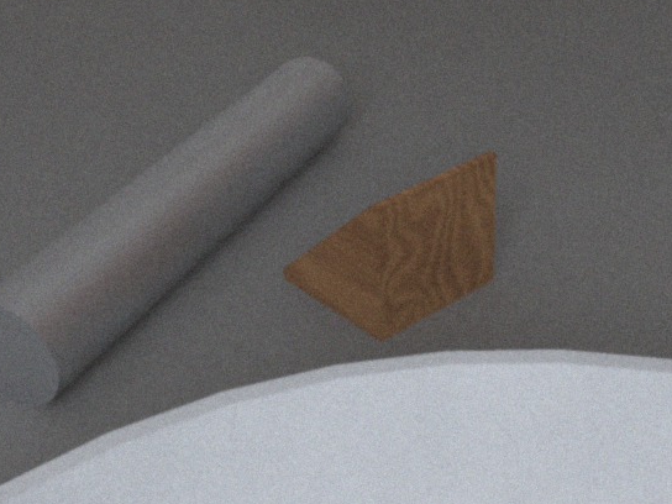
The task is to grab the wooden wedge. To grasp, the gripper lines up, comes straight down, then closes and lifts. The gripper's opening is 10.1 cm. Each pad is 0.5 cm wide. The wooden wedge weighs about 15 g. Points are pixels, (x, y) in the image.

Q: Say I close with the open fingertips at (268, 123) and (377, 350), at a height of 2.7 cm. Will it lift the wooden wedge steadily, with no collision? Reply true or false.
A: false
